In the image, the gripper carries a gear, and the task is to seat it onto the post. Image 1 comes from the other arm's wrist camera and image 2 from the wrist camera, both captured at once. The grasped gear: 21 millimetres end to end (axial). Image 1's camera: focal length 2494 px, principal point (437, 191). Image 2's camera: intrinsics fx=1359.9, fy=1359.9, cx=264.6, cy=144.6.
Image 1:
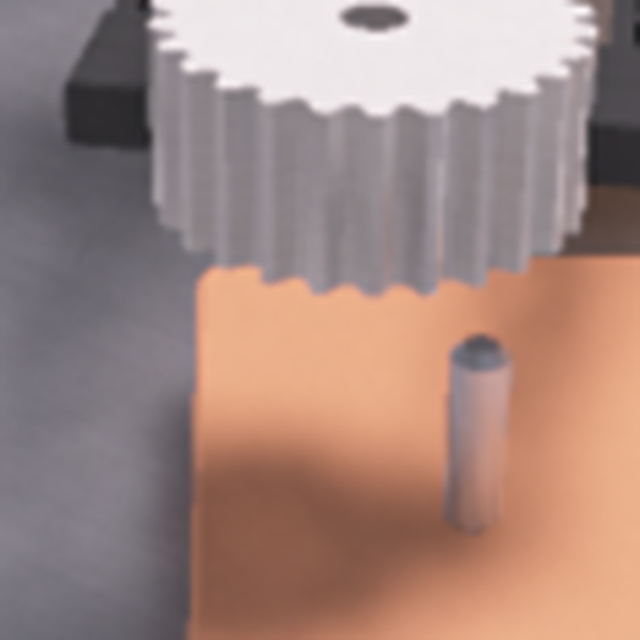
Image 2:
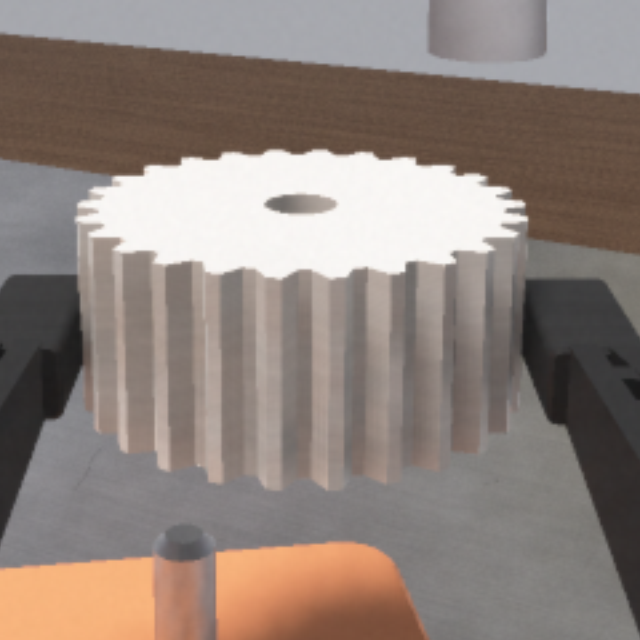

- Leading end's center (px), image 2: (300, 386)
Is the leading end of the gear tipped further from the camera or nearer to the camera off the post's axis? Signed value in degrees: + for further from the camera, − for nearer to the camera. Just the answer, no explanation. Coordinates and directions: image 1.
0
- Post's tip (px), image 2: (184, 533)
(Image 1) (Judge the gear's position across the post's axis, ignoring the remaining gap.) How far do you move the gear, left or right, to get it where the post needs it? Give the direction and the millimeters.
13.3 mm right
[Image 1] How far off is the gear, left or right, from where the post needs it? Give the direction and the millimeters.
13.3 mm left
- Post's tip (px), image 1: (481, 344)
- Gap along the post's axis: 18.6 mm
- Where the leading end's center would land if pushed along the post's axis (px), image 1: (365, 333)
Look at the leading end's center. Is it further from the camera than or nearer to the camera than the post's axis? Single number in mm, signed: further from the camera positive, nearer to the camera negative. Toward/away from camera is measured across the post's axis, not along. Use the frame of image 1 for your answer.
1.4
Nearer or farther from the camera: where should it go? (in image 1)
nearer
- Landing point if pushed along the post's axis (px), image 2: (299, 536)
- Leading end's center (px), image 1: (369, 190)
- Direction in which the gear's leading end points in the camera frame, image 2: [0.00, 0.97, 0.24]
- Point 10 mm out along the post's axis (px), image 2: (182, 454)
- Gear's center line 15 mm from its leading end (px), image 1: (372, 69)
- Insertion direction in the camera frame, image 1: [-0.04, 0.88, 0.46]
